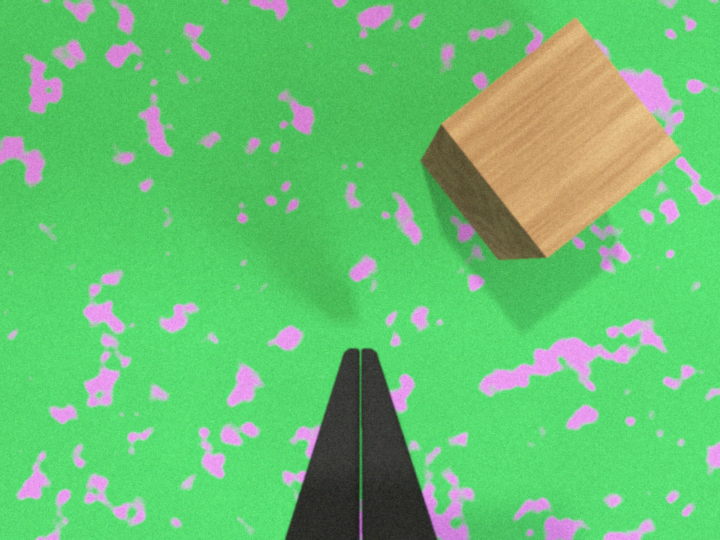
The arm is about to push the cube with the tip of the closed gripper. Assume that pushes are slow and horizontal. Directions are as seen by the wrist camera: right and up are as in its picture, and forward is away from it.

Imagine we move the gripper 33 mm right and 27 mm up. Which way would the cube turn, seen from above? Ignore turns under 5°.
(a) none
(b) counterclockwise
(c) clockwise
b
